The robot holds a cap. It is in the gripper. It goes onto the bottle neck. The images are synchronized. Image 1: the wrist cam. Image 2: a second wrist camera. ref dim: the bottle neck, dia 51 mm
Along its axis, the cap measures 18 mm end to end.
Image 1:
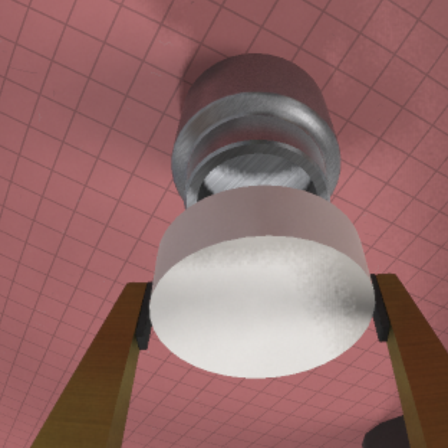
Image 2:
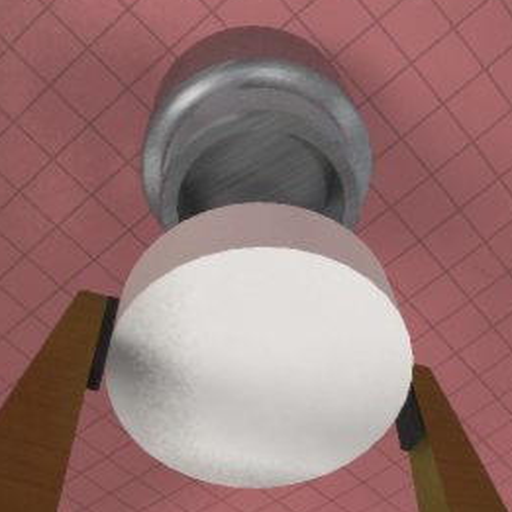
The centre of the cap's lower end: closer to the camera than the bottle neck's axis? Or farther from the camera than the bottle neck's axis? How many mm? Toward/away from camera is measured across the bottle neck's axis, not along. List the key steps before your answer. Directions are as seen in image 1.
Image 1: leading end at (260, 266), bottle neck at (257, 205)
Image 2: leading end at (257, 328), bottle neck at (261, 208)
Let g be the gap along the axis, d the offset away from image 1's camera, and s the offset to the right in image 1
s ≈ 0.2 mm
In image 1 it looks 16.8 mm out along the axis: 0.6 g + 0.8 d = 16.8
In image 2 it looks 24.2 mm out along the axis: 0.46 g - 0.82 d - 0.35 s = 24.2
Solving: g = 38.6 mm, d = -7.9 mm
=> 7.9 mm closer

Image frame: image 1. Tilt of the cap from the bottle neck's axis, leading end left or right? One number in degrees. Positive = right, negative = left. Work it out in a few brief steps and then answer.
Leading end at (260, 266)
10 mm back along its center line: (261, 294)
If it were straight, that would be at (260, 293)
The difference has a component of 0.8 px right
At about 3.84 px/mm, that's 0.8 / 3.84 = 0.2 mm
Its rear end leans asin(0.2 / 10) = 1° that way, so its leading end points left
=> -1

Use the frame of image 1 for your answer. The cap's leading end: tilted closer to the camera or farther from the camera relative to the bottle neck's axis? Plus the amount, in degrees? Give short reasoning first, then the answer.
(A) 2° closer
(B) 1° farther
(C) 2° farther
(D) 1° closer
Leading end at (260, 266)
10 mm back along its center line: (261, 294)
If it were straight, that would be at (260, 293)
The difference has a component of 1.1 px farther from the camera
At about 2.62 px/mm, that's 1.1 / 2.62 = 0.4 mm
Its rear end leans asin(0.4 / 10) = 2° that way, so its leading end points closer to the camera
=> A

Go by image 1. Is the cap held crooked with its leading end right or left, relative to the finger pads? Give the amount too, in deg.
1° left
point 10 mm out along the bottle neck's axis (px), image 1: (258, 224)
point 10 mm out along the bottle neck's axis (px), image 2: (263, 228)
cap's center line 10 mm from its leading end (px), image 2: (258, 357)
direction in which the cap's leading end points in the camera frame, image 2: [0.03, -0.36, 0.93]
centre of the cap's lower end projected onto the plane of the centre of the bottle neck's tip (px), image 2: (250, 235)
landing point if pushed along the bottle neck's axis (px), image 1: (257, 186)
